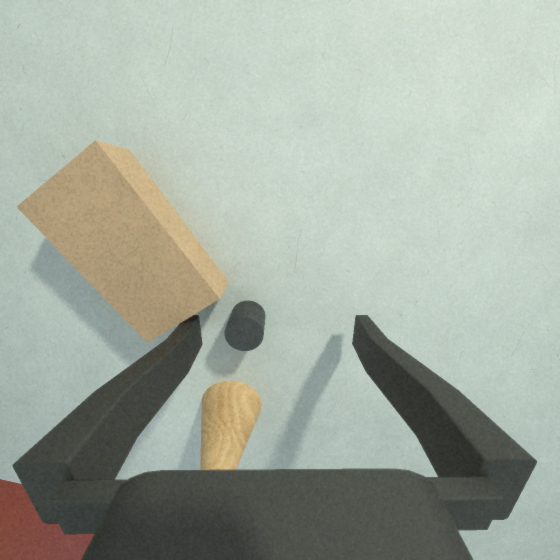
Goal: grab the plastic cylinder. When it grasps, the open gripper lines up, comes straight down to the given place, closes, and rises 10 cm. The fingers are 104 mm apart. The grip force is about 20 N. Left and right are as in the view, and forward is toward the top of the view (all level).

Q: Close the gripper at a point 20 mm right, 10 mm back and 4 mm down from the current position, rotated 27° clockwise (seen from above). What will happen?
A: A finger hits the plastic cylinder on the way in.
